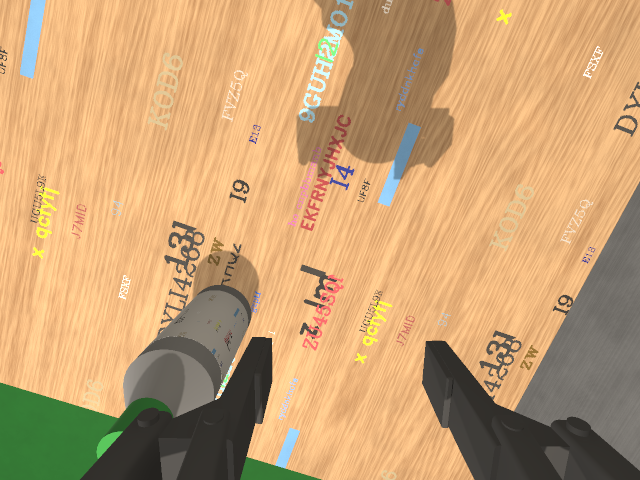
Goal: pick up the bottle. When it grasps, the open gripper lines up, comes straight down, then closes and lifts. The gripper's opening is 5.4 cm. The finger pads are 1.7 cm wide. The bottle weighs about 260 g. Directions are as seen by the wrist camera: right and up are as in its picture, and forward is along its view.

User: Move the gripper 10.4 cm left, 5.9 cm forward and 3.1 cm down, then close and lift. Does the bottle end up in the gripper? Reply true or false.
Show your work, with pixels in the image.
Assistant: Open fingertips: (90, 379) and (192, 382)
Their height above the table: 15.2 cm
Way in: clear.
Between the pads: nothing. They close 0.8 cm to the side of it.
Answer: false
